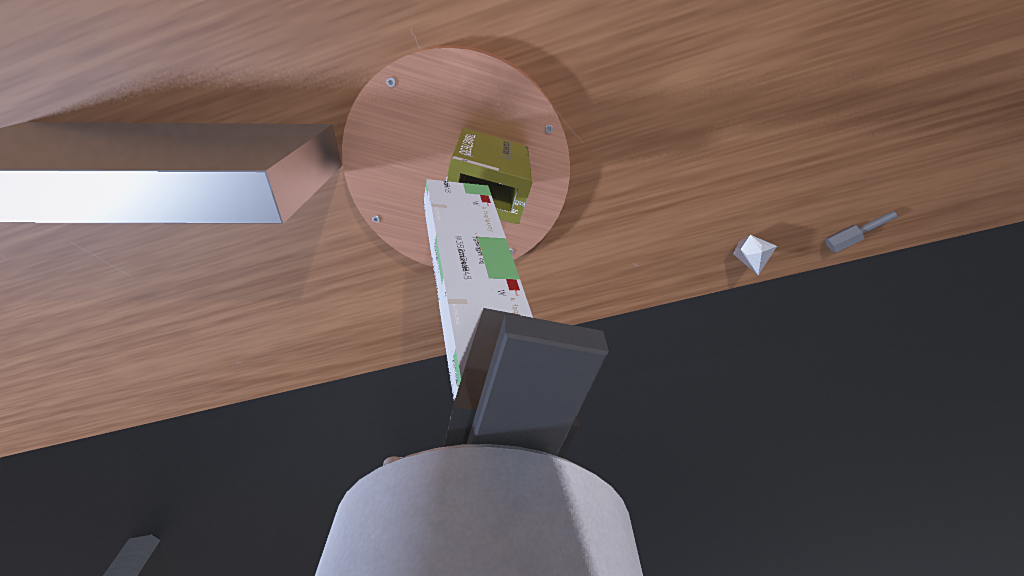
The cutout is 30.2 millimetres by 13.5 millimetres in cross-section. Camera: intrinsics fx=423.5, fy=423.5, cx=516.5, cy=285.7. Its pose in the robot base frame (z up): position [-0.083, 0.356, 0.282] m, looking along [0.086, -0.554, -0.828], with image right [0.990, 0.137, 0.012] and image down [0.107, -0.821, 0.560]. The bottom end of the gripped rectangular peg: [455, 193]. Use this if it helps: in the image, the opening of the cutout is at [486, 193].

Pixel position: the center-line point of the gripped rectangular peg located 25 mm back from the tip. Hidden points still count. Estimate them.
[463, 225]
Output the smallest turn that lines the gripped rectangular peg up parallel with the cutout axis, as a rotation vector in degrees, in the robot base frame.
[-11, -15, 0]
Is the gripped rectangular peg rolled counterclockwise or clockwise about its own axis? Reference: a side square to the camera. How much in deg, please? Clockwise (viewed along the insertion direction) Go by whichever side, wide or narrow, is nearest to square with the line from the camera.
21° clockwise
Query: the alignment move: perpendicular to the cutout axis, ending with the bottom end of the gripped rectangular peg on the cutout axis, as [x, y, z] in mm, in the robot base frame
[14.6, -2.9, 0.0]
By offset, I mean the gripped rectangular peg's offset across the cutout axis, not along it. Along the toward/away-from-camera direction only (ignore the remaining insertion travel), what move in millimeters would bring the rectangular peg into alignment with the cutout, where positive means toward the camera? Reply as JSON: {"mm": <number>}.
{"mm": -1}
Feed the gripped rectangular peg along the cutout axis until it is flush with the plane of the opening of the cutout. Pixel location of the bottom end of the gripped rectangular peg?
[458, 184]
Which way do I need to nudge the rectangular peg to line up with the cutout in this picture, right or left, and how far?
Right, 15 mm
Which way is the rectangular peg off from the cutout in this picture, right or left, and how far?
Left, 15 mm
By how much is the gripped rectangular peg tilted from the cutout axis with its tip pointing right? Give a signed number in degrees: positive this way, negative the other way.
-16
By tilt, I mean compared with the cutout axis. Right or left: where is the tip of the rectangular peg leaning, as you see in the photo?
left
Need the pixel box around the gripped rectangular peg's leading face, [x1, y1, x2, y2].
[424, 179, 486, 205]
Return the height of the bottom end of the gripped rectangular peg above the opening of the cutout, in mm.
12
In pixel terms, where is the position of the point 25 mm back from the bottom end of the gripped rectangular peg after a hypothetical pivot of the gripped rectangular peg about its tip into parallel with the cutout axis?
[449, 214]
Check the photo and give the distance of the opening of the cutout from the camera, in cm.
22.3 cm
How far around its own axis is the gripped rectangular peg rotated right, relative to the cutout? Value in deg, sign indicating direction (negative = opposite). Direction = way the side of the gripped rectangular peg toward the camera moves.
-2
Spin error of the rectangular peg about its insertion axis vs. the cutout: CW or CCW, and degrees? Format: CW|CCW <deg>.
CCW 2
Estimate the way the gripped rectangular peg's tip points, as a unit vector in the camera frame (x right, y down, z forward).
[-0.23, -0.71, 0.66]
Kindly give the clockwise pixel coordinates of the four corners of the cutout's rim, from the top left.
[460, 173], [518, 188], [511, 212], [454, 197]
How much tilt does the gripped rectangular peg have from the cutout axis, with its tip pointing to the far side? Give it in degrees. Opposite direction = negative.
-9
